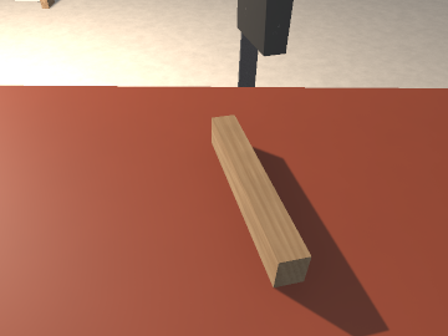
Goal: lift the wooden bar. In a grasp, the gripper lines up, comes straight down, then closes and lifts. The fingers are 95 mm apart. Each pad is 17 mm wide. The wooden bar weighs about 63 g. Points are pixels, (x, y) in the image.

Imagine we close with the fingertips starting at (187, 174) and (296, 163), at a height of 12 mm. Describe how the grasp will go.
It's held firmly, and lifts cleanly.
